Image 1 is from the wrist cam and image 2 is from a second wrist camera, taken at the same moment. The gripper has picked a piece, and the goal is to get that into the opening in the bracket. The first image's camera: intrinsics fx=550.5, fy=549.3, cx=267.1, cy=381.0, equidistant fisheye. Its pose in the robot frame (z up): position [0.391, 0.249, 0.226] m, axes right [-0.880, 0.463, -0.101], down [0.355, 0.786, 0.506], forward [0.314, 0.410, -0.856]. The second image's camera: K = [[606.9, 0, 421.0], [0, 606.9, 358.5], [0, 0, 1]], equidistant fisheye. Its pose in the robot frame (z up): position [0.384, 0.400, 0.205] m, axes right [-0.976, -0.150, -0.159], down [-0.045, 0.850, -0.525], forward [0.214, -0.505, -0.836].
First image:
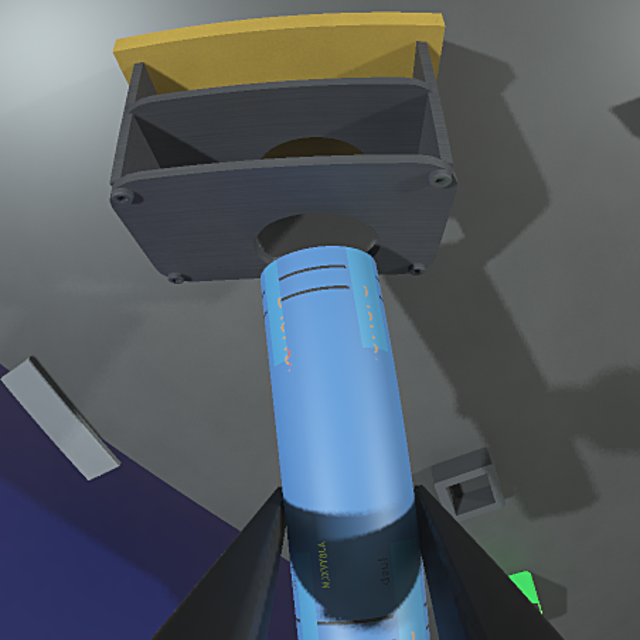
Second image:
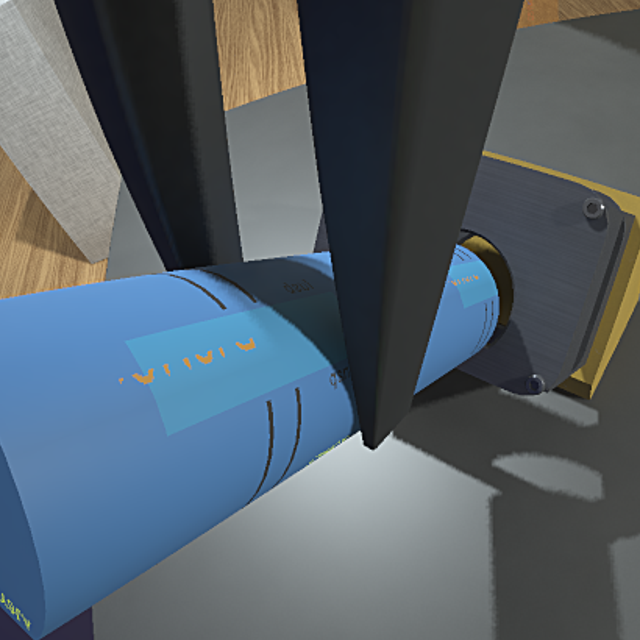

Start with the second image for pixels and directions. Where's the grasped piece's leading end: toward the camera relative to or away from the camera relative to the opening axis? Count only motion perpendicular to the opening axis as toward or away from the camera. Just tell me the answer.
Away

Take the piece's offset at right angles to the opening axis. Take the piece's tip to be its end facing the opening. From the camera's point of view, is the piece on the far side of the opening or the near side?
The far side

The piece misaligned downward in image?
Yes

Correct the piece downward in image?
No

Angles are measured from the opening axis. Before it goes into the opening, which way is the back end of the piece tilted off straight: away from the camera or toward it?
The back end is tilted 6° toward the camera.

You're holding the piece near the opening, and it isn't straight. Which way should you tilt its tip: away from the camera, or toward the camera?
toward

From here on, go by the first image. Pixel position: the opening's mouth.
(316, 246)

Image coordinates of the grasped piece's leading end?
(318, 274)

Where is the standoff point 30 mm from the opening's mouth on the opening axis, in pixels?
(318, 338)

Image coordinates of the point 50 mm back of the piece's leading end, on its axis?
(341, 436)

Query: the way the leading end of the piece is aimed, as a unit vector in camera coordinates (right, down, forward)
[-0.10, -0.96, 0.27]

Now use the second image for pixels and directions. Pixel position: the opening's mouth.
(454, 293)

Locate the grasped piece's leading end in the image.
(439, 303)

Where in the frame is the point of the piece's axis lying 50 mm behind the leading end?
(355, 333)

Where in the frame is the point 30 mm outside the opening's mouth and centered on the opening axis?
(402, 302)

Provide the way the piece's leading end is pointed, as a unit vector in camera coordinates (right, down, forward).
[0.38, -0.21, 0.90]

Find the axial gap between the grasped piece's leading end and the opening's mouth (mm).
8.8 mm

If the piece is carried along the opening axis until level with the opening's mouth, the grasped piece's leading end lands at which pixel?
(452, 300)

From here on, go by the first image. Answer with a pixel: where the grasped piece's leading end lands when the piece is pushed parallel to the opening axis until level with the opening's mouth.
(317, 249)

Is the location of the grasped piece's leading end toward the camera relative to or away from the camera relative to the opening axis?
Away
